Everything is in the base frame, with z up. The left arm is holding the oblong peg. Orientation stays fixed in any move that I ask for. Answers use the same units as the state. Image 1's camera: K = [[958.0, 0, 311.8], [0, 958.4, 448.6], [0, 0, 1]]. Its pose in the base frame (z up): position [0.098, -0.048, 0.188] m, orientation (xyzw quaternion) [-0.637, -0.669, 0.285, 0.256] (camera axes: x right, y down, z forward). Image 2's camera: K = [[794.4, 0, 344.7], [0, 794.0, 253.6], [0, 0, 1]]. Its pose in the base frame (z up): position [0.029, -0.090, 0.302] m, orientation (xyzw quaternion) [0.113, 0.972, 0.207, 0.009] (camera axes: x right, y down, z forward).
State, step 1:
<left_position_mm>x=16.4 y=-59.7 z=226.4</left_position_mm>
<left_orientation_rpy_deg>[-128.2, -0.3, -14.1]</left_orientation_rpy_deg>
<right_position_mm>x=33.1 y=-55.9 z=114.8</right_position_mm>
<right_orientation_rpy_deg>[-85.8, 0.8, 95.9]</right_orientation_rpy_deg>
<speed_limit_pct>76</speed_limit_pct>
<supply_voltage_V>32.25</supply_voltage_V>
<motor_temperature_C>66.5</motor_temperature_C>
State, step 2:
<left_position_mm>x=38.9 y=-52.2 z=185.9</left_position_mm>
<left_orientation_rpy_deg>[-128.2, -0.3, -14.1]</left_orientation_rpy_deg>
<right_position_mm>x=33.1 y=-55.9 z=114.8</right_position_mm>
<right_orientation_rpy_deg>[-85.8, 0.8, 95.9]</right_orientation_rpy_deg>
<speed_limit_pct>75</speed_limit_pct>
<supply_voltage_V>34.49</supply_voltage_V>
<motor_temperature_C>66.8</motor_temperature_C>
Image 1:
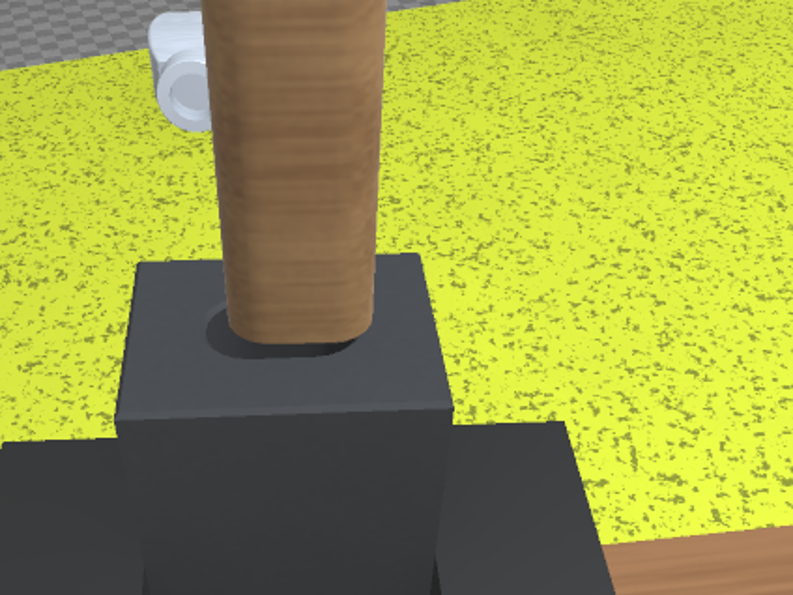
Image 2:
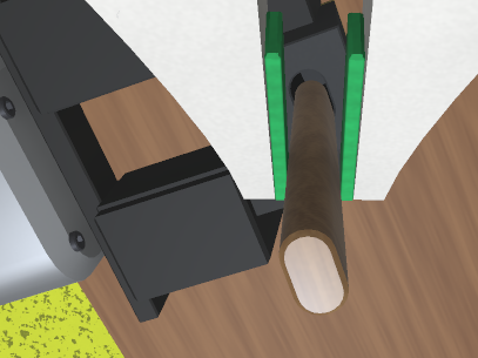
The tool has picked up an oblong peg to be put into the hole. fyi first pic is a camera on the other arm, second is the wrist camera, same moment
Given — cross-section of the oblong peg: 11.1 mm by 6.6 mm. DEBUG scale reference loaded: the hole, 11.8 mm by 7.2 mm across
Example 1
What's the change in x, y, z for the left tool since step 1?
x=22.5 y=7.5 z=-40.5
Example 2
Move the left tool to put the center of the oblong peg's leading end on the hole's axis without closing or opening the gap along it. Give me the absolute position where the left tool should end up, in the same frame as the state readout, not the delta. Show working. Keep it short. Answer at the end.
Now at x=38.9 y=-52.2 z=185.9
Move by x=0.2 y=-1.5 z=0.0
x: 38.9 + 0.2 = 39.1
y: -52.2 - 1.5 = -53.7
z: 185.9 + 0.0 = 185.9
Final answer: x=39.1 y=-53.7 z=185.9
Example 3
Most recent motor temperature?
66.8 C
